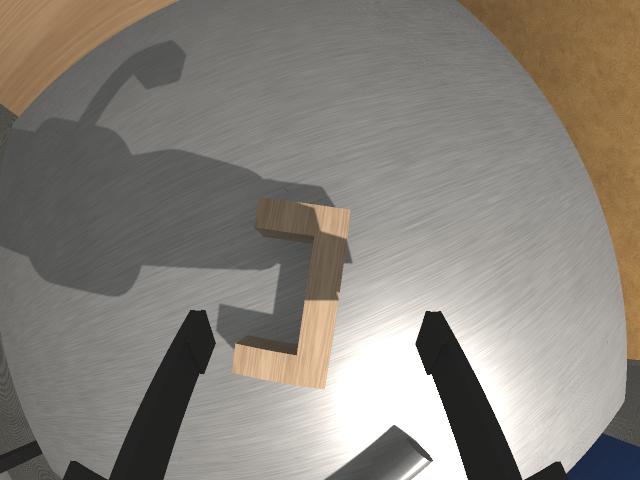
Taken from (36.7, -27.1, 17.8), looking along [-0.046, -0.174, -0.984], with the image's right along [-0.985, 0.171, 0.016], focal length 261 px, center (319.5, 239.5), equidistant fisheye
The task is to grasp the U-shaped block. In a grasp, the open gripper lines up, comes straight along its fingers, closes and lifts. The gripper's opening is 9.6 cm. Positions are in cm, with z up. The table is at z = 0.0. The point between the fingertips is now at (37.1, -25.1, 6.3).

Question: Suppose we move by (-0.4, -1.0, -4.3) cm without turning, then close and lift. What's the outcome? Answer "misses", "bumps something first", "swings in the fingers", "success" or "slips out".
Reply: success

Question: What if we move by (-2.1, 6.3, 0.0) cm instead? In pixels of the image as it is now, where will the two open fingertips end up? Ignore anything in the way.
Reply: (282, 443) and (465, 424)

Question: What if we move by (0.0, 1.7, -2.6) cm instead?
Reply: (234, 350) and (406, 350)

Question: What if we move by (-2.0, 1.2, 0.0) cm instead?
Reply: (256, 349) and (458, 341)

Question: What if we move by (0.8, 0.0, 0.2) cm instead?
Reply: (194, 329) and (406, 333)

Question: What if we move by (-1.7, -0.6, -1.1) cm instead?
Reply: (249, 308) and (439, 305)

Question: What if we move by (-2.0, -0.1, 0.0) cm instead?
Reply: (252, 320) and (456, 315)

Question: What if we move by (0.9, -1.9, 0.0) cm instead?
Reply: (188, 288) and (394, 292)

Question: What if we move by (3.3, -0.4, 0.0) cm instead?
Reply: (153, 322) and (349, 335)
